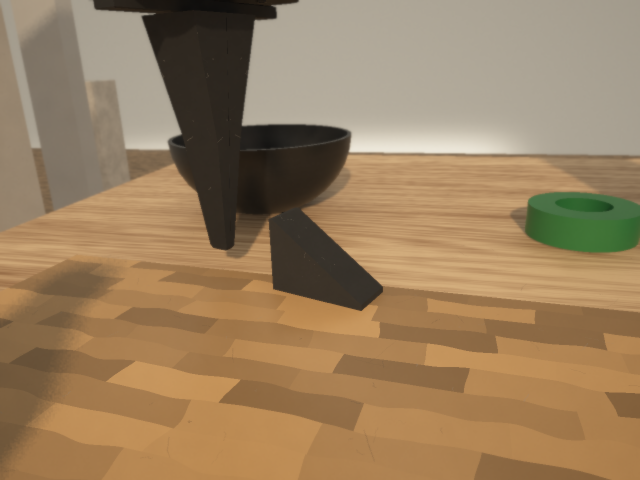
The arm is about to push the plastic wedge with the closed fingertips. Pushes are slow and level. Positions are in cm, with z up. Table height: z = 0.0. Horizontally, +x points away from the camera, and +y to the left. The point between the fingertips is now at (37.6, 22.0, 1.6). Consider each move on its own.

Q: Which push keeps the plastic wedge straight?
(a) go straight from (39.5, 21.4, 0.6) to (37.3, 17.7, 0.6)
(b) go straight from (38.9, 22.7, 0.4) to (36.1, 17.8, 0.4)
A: (b)

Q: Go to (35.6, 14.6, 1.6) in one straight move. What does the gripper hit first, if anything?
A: The plastic wedge

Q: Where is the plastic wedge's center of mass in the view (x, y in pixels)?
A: (314, 264)

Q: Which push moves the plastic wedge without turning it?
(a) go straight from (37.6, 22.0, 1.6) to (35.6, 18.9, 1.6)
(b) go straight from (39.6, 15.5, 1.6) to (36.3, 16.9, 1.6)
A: (b)

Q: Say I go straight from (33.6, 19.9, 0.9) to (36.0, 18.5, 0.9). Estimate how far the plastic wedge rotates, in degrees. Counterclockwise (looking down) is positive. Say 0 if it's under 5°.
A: -19

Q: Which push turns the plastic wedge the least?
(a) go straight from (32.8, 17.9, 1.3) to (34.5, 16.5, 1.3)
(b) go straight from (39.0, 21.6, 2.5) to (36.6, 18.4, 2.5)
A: (b)

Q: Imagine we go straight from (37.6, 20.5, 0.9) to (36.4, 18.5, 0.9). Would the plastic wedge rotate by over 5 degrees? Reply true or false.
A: false

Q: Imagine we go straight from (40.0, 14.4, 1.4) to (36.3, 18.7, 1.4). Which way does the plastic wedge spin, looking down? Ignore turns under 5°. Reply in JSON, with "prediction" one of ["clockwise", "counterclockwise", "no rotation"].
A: {"prediction": "counterclockwise"}

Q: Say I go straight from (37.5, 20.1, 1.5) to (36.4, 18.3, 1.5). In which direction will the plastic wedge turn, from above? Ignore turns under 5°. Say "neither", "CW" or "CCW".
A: neither

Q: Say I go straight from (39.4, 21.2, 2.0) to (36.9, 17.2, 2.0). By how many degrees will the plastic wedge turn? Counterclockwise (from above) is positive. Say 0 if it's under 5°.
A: -18

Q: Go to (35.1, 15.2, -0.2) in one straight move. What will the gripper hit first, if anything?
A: The plastic wedge

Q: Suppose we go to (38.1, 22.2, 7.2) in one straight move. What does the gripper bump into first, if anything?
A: Nothing

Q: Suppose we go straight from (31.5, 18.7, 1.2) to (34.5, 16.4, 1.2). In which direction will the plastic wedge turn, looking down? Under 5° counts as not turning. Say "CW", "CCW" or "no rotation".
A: CCW
